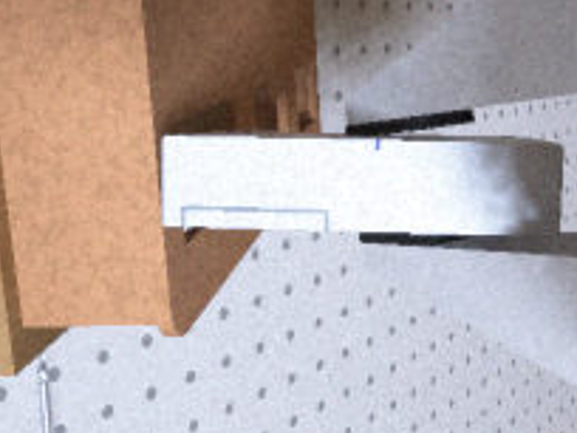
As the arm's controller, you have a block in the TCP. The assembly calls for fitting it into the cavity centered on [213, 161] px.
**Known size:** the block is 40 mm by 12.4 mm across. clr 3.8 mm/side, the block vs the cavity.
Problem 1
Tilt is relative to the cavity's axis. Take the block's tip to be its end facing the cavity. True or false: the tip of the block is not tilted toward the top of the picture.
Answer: False

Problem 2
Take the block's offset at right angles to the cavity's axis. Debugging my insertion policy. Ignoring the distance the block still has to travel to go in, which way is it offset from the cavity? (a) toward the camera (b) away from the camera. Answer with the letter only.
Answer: a

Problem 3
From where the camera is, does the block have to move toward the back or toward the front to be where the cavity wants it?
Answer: back

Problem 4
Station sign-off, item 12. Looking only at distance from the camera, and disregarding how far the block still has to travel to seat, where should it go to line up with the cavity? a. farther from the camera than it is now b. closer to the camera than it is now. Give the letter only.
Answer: a

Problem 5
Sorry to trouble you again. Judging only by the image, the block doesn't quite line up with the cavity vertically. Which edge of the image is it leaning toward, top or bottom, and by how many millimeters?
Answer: Bottom, 1.7 mm

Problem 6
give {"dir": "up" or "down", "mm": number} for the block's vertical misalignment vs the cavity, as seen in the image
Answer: {"dir": "down", "mm": 1.7}

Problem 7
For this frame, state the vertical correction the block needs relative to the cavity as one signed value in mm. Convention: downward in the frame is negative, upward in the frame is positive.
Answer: +1.7 mm
